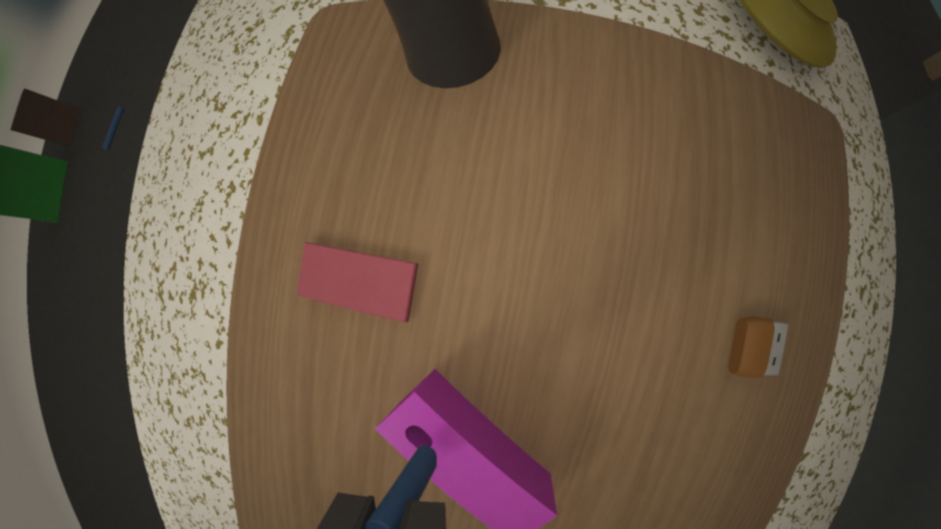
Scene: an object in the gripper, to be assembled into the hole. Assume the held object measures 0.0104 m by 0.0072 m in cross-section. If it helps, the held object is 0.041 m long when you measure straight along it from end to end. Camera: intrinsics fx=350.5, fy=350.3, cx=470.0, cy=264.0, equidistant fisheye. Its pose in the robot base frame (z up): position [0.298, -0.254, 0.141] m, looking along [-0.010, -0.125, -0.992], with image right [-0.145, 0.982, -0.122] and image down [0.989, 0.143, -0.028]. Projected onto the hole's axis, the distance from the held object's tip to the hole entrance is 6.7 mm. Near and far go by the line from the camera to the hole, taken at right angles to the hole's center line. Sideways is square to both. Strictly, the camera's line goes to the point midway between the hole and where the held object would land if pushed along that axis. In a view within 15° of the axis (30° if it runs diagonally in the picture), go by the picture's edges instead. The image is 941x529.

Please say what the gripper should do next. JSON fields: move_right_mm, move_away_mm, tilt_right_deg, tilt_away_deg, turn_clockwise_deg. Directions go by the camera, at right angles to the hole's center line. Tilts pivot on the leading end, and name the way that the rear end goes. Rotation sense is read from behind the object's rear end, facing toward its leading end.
{"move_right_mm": -5.8, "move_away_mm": -1.7, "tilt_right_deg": 2, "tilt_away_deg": -2, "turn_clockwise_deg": -46}
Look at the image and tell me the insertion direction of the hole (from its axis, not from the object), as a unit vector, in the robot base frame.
[0.00, 0.00, -1.00]
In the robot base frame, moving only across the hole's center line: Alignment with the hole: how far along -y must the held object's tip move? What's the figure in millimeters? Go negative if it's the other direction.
5
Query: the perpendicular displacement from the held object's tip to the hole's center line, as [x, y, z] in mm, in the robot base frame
[-3.4, -4.9, 0.0]
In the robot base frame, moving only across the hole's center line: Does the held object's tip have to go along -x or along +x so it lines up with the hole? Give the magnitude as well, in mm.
-x, 3 mm
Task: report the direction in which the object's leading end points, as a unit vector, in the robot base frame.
[-0.03, 0.04, -1.00]
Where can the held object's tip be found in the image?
(426, 458)
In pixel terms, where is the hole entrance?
(418, 437)
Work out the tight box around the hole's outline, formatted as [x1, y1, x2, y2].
[405, 425, 432, 449]
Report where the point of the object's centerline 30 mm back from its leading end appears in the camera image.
(395, 510)
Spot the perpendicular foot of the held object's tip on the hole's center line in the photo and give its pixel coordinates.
(413, 446)
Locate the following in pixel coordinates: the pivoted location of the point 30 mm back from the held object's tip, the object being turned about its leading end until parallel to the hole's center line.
(400, 509)
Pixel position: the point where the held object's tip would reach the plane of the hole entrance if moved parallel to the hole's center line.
(431, 449)
